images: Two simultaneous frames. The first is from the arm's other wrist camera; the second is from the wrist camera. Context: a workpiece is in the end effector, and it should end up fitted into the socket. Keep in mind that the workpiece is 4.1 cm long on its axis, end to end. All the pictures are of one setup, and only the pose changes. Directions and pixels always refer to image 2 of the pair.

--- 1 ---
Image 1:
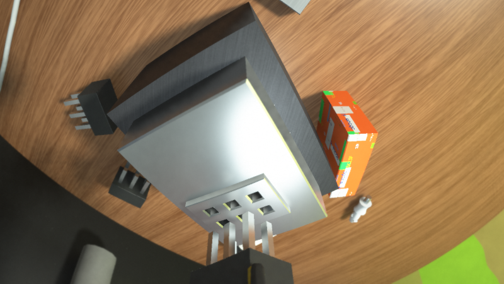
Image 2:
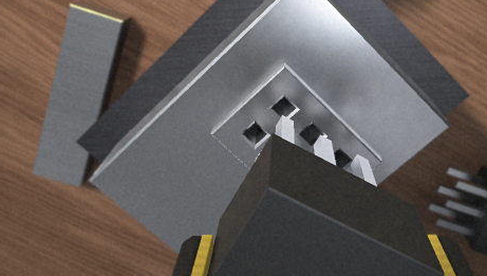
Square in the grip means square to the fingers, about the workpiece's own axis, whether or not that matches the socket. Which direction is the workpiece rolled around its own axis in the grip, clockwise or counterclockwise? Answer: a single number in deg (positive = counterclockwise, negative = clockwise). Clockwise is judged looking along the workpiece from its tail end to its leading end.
-29
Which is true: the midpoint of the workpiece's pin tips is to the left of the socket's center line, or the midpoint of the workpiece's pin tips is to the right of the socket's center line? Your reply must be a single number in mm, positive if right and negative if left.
4
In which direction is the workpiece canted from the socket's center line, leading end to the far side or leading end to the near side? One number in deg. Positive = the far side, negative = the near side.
0
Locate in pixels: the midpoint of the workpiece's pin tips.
[311, 159]
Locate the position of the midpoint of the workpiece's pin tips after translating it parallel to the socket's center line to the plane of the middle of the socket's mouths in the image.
[310, 145]

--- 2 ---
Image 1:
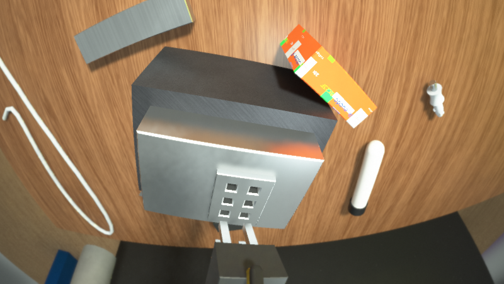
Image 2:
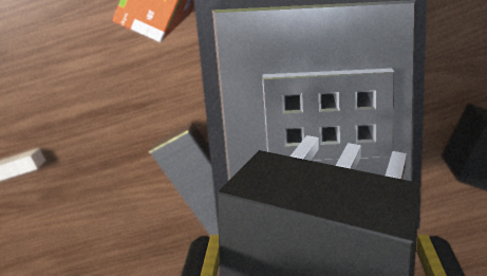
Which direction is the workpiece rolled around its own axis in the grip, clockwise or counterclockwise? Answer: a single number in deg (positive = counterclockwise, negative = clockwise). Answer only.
-1
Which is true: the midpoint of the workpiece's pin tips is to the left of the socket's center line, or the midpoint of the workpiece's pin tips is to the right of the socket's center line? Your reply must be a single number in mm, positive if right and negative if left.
3
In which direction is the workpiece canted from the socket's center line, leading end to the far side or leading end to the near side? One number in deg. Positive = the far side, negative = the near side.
10
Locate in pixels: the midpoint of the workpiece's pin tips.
[353, 170]
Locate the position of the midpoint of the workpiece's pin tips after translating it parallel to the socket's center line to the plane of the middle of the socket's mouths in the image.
[342, 128]

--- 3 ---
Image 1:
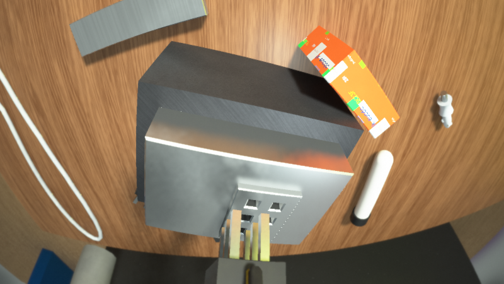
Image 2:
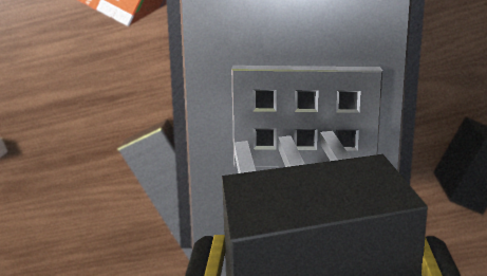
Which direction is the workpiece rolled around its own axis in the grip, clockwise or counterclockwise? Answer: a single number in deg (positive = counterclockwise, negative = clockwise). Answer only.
0
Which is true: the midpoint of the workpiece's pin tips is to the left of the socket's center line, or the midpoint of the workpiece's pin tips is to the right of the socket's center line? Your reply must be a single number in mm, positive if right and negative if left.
-6
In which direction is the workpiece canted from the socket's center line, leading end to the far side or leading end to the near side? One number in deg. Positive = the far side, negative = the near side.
-1
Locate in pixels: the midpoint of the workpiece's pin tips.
[284, 161]
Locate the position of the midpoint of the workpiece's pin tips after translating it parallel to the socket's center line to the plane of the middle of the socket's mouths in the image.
[285, 149]

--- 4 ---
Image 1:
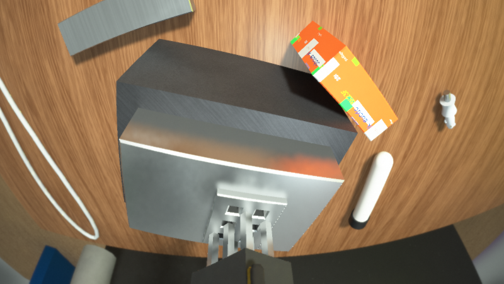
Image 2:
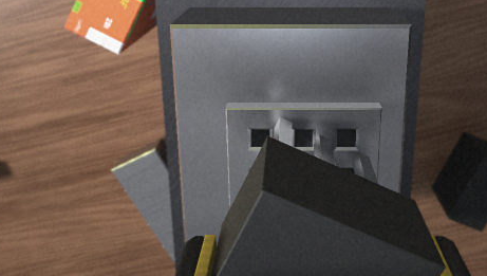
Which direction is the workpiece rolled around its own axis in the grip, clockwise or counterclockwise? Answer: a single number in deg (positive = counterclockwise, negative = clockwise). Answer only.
-26
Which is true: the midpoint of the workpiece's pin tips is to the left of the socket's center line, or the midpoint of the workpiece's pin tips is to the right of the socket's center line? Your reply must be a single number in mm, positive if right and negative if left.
3
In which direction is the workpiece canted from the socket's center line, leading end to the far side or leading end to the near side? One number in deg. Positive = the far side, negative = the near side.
0
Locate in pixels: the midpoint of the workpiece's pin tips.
[312, 159]
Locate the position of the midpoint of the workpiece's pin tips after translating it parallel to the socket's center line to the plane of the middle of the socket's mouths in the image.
[312, 159]

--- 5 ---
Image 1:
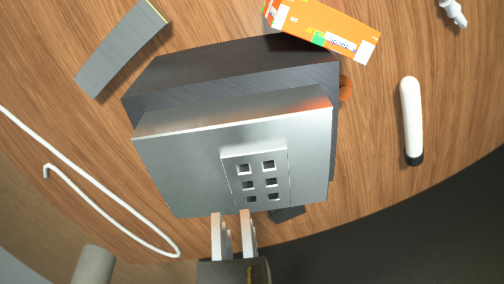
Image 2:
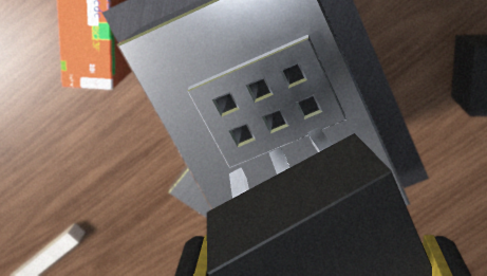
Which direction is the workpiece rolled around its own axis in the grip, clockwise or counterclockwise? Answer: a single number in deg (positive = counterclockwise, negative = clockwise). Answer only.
24
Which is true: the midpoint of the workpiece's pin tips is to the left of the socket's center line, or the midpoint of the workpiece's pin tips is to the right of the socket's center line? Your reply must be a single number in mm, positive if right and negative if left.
7
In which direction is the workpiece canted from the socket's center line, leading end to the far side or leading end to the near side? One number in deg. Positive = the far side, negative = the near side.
8
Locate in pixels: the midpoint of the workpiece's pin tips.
[286, 173]
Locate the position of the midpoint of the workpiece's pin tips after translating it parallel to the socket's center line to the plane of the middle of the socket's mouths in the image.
[286, 136]

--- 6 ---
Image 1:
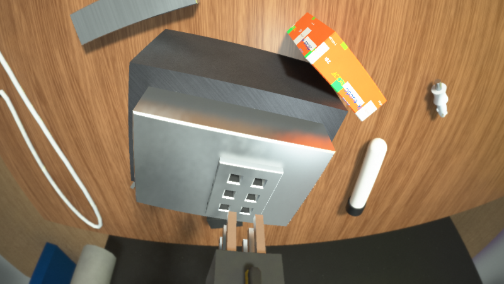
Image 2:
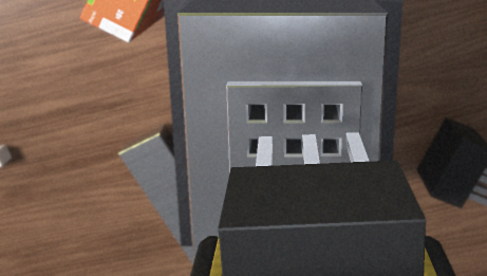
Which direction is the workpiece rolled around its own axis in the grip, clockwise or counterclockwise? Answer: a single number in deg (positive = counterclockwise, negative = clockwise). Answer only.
2
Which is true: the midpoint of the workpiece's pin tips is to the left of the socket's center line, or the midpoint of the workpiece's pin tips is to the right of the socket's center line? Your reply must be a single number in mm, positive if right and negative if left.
4
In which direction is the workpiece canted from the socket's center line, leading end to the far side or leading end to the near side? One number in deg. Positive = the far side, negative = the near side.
0
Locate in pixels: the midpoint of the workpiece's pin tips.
[309, 159]
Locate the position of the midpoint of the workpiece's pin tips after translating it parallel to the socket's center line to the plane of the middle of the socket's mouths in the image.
[306, 130]
